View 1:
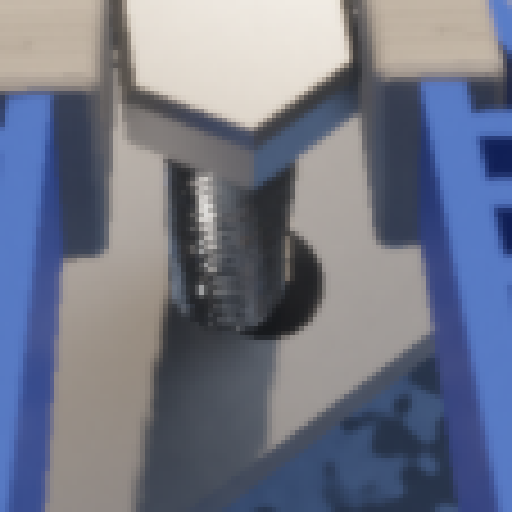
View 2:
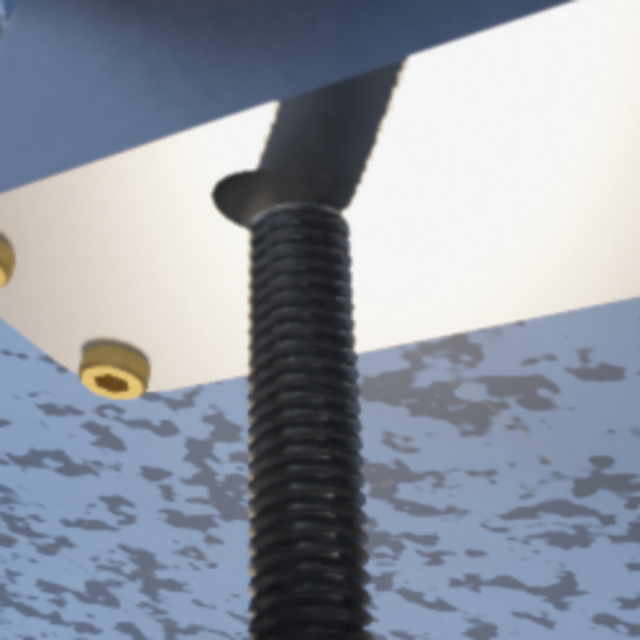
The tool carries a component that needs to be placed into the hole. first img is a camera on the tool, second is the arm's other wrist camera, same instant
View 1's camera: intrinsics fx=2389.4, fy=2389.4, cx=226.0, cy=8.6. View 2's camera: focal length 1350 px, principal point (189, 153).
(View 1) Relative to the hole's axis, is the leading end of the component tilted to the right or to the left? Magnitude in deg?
Right, 9 degrees
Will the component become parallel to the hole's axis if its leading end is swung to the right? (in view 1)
No
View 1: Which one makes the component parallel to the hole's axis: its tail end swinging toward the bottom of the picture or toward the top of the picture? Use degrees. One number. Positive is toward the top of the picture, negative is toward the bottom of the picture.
-4
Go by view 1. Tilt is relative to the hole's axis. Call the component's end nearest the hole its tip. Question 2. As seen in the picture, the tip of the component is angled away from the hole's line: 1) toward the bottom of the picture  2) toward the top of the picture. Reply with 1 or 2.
1
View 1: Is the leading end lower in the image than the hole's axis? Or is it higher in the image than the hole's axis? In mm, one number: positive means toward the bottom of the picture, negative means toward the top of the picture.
0.6
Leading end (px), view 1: (226, 277)
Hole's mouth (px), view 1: (265, 280)
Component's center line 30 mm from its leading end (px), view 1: (232, 90)
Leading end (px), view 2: (298, 227)
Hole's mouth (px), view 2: (263, 202)
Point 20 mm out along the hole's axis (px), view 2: (218, 438)
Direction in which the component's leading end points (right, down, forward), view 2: [0.02, -0.82, 0.57]
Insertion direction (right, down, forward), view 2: [0.19, -0.77, 0.61]
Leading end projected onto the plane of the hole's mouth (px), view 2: (302, 204)
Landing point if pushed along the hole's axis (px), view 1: (221, 286)
